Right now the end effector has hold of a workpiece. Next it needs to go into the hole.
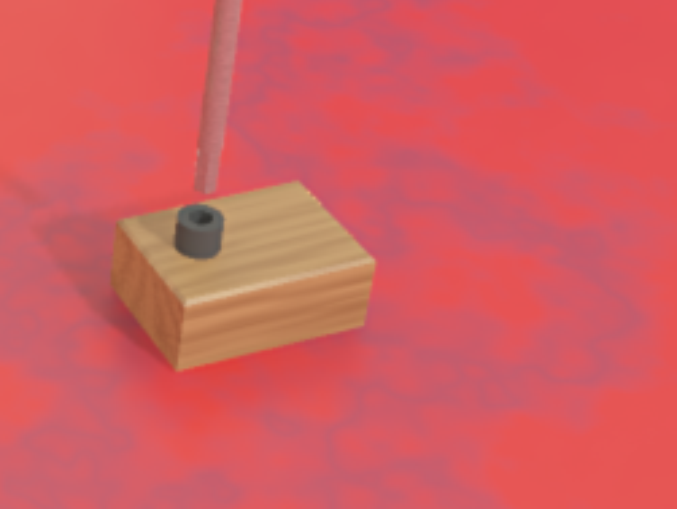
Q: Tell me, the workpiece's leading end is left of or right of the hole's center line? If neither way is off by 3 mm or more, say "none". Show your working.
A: Lower end at (204, 187), hole at (200, 217)
Gap along the axis ≈ 7.4 mm
Pushed straight in, it lands at (200, 217)
Its miss has a component of 0.1 px left
Scale that way ≈ 5.02 px/mm
Offset = 0.1 / 5.02 = 0.0 mm
Final answer: none

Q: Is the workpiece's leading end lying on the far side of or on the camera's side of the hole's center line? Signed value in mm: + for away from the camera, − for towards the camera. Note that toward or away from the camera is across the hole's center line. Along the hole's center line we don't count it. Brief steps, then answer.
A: Lower end at (204, 187), hole at (200, 217)
Gap along the axis ≈ 7.4 mm
Pushed straight in, it lands at (200, 217)
Its miss has a component of 0.1 px towards the camera
Scale that way ≈ 2.85 px/mm
Offset = 0.1 / 2.85 = 0.0 mm
Final answer: 0.0

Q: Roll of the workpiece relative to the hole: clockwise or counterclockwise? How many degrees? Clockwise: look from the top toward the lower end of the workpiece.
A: Unclear from this view: probably between 29° clockwise and 14° counterclockwise. A closer look or another angle would help.

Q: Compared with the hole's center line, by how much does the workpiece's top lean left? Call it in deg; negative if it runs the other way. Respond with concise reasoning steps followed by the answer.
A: Lower end at (204, 187)
30 mm back along its center line: (220, 60)
If it were straight, that would be at (220, 61)
The difference has a component of 0.4 px left
At about 5.29 px/mm, that's 0.4 / 5.29 = 0.1 mm
Its top leans asin(0.1 / 30) = 0° that way
Final answer: 0
